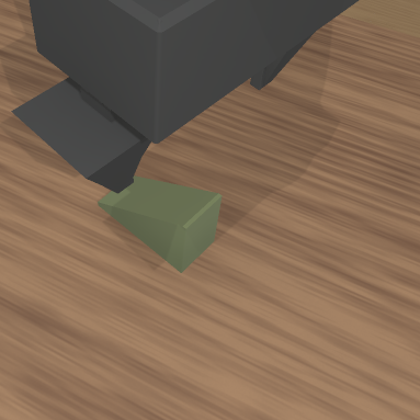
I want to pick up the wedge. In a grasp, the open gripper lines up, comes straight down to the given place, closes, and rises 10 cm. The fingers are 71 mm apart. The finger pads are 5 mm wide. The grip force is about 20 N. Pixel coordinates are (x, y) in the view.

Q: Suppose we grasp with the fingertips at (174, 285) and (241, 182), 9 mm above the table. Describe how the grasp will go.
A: It's held firmly, and lifts cleanly.
